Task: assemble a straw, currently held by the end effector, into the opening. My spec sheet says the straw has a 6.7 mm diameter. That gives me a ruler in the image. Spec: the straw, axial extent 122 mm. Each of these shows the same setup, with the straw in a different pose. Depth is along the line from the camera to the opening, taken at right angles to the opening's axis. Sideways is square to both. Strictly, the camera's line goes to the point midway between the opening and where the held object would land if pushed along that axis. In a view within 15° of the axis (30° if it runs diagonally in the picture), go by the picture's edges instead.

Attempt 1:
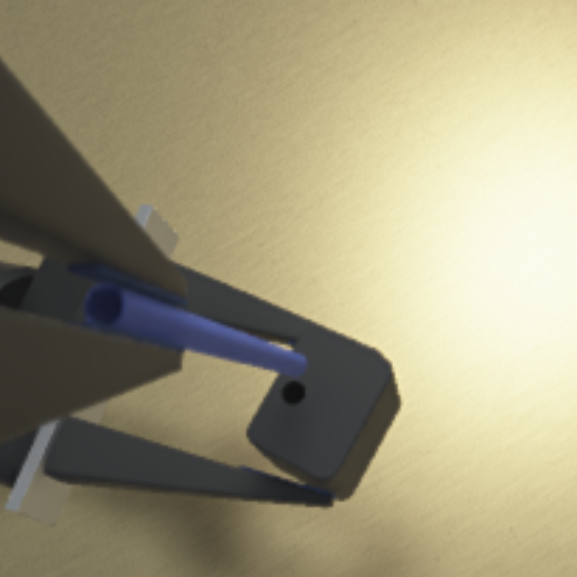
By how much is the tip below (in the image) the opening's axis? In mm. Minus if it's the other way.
-5

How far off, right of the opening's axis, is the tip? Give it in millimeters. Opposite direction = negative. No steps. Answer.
+3

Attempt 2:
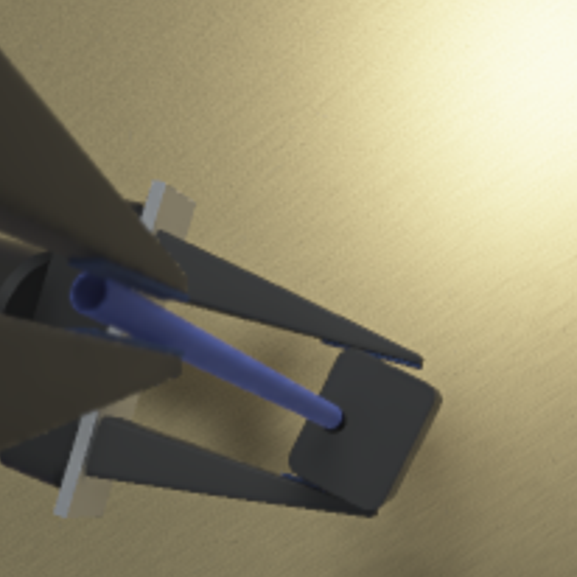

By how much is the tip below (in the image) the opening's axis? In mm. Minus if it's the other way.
-1

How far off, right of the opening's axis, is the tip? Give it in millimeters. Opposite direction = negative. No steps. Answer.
+1

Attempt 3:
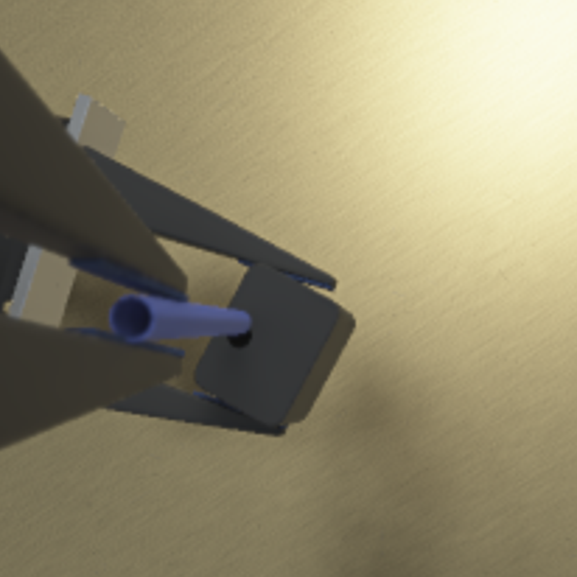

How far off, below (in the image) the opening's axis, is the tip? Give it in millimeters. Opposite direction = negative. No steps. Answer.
-4

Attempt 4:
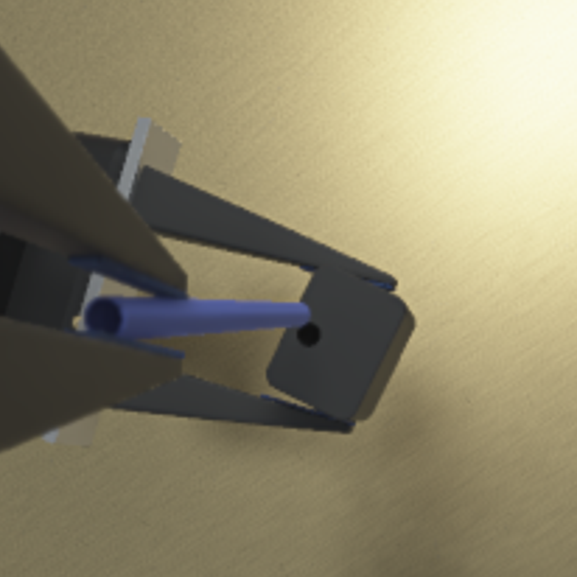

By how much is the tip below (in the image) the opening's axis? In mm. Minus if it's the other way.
-4

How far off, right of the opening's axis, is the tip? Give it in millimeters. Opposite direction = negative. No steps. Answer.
0

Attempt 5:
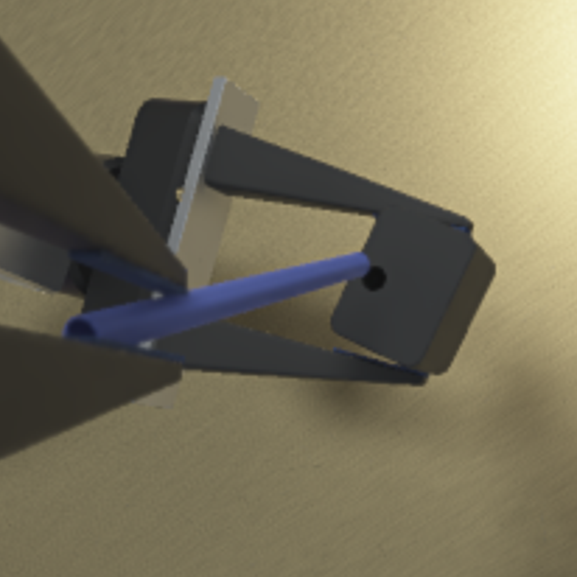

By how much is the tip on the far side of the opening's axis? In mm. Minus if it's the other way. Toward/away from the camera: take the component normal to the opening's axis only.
+1

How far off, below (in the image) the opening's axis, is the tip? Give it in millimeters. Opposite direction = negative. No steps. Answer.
-1

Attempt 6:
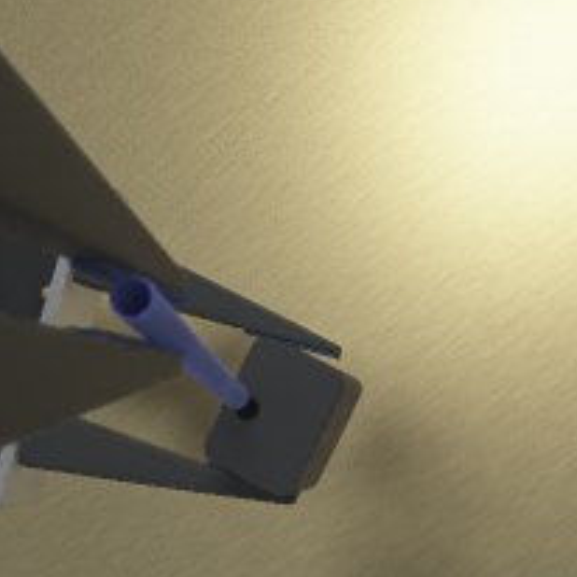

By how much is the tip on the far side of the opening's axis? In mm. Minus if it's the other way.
+1

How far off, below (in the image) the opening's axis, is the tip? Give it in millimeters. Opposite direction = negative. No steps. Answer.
-3

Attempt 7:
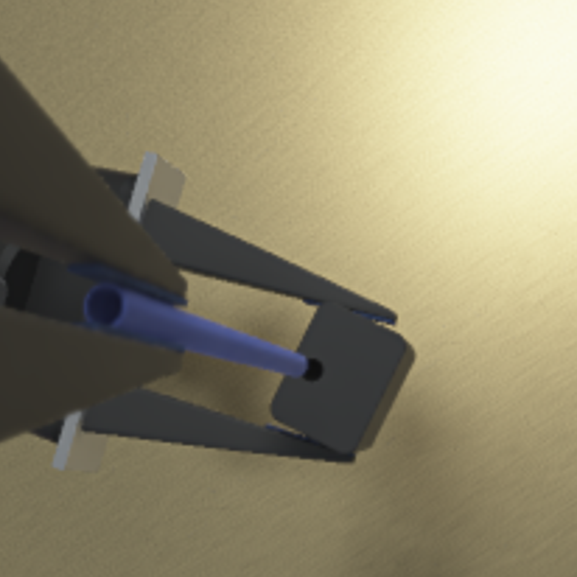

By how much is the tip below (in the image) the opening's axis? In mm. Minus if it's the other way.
0

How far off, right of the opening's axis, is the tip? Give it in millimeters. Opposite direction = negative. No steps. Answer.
0

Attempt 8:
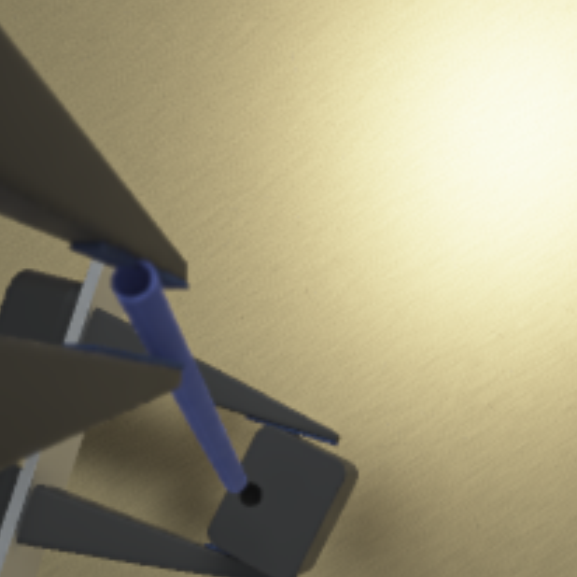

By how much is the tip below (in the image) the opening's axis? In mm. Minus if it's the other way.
-4

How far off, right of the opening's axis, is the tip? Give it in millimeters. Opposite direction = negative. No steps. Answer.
0
